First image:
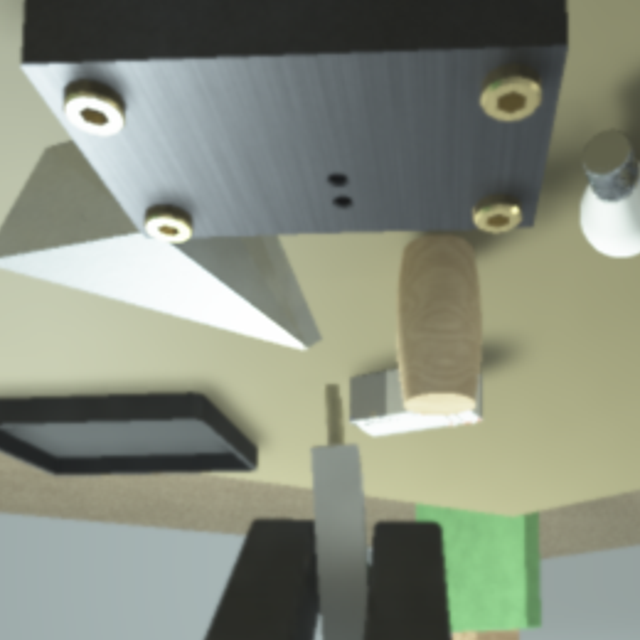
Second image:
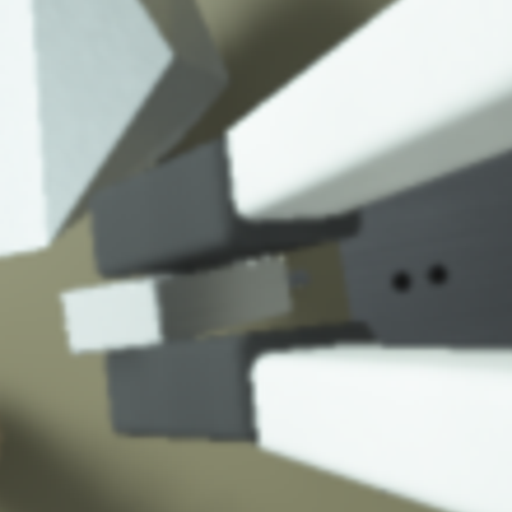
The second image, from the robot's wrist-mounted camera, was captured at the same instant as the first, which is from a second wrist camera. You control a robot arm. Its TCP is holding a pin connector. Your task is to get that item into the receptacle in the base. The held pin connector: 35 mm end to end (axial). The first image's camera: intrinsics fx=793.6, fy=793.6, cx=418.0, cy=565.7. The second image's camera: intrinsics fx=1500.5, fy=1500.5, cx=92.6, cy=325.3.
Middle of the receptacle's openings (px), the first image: [340, 191]
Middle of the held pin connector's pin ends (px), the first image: [333, 392]
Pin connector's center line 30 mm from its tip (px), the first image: [347, 610]
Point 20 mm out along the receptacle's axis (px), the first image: [340, 334]
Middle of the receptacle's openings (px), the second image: [419, 279]
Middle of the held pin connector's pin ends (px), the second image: [282, 281]
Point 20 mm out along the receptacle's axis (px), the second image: [349, 285]
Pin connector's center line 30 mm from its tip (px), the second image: [141, 312]
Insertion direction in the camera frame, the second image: [0.59, -0.06, 0.80]
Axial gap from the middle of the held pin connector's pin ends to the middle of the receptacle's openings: 26.0 mm
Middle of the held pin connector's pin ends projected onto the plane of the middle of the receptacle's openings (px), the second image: [380, 273]
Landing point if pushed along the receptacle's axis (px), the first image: [334, 213]

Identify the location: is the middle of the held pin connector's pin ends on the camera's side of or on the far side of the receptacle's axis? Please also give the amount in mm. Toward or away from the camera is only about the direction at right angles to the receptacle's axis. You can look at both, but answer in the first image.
Far side, 5.5 mm

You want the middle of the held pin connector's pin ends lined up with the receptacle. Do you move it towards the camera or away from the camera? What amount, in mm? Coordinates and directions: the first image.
Towards, 5.5 mm

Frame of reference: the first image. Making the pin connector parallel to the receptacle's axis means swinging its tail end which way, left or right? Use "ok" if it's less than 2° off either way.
Left

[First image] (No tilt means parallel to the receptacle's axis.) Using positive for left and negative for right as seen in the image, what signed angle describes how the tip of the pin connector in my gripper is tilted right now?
4°

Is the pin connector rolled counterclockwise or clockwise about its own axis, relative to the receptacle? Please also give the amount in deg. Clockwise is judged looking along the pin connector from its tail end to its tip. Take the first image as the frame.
Clockwise, 3°

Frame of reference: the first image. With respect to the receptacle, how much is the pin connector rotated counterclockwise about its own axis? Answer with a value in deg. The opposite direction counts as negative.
-3

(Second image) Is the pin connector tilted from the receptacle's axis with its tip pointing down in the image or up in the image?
Up

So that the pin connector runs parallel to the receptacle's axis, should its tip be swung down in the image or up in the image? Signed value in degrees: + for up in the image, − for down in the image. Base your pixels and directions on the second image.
-4
